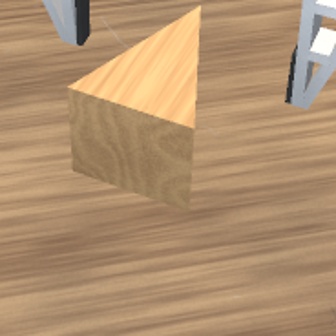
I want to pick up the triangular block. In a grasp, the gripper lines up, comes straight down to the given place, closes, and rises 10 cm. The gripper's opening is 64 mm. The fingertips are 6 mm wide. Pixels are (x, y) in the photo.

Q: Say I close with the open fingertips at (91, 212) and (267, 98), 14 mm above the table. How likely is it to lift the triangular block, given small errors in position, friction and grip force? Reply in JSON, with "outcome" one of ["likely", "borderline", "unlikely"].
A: {"outcome": "borderline"}
